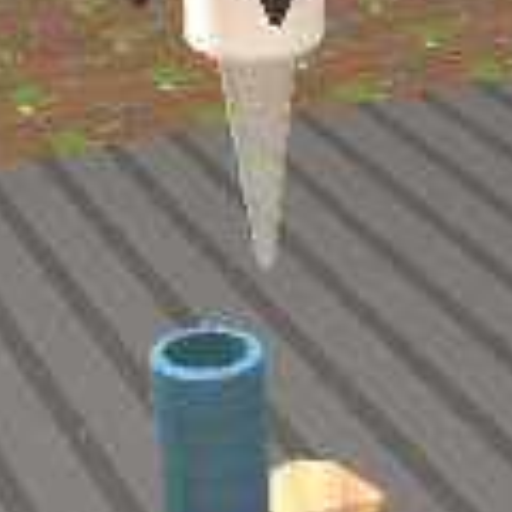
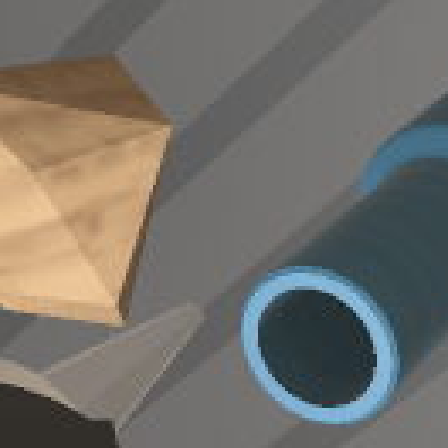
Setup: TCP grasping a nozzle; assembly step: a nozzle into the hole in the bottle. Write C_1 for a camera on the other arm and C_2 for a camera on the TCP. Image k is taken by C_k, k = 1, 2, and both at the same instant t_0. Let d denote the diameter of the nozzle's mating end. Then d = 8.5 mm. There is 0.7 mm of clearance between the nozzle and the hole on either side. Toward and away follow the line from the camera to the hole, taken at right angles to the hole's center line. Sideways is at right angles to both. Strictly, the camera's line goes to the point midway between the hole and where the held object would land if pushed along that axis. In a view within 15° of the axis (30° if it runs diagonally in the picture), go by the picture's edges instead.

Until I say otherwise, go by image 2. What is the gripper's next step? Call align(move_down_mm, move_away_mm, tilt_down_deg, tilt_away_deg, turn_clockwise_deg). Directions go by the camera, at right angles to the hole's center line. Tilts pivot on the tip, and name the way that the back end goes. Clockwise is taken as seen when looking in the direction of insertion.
align(7.9, -0.5, 0, 0, 0)
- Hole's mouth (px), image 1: (206, 350)
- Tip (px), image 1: (265, 266)
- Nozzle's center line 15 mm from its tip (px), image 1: (260, 137)
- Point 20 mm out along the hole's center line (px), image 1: (195, 182)
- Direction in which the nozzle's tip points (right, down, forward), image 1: [0.03, 0.85, 0.53]
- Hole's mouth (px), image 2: (315, 347)
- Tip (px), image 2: (193, 313)
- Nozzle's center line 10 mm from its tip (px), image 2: (128, 364)
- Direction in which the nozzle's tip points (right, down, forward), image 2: [0.56, -0.23, 0.79]
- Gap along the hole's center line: 0.008 m
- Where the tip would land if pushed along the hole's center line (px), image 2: (242, 273)
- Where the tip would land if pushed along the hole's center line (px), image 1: (268, 334)
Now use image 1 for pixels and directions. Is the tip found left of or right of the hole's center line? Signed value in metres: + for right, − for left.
+0.007
